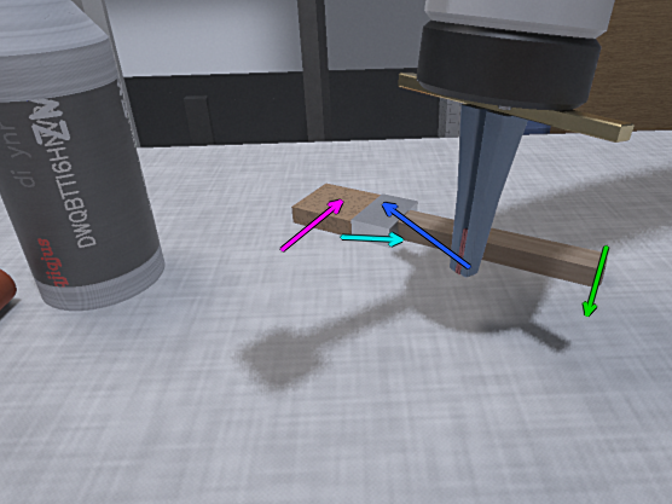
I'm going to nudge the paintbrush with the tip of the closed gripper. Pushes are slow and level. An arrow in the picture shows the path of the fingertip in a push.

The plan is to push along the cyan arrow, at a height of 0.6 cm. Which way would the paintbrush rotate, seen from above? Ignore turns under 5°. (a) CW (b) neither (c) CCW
b
